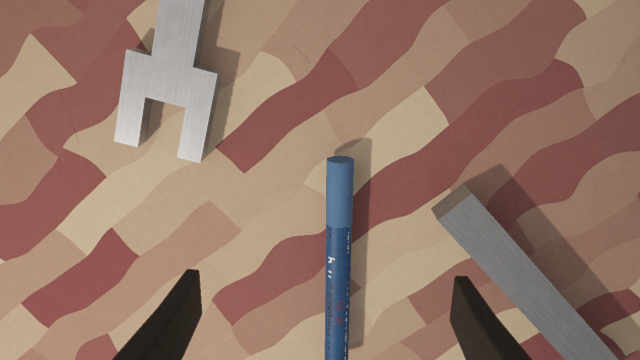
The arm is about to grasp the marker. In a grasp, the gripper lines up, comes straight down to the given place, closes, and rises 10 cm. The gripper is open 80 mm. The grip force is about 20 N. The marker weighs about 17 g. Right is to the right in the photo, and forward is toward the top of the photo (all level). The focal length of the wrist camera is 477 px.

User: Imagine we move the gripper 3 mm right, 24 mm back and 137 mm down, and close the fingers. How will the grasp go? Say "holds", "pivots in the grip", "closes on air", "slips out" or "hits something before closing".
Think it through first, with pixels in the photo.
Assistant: Open fingertips: (266, 206) and (398, 209)
Their height above the table: 7 mm
Way in: clear.
The fingers overlap it by 9 mm from their tips.
Width at the pads: 16 mm
Once gripped, the pads press on it head-on.
Weight: about 17 g
Center of mass: (338, 265), 38 mm horizontally from the middle of where it's gripped
The pads can hold that.
Answer: holds

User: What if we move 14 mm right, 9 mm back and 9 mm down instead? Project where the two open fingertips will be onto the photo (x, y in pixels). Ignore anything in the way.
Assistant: (251, 303) and (485, 308)

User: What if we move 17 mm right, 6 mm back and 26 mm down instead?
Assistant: (265, 269) and (480, 274)
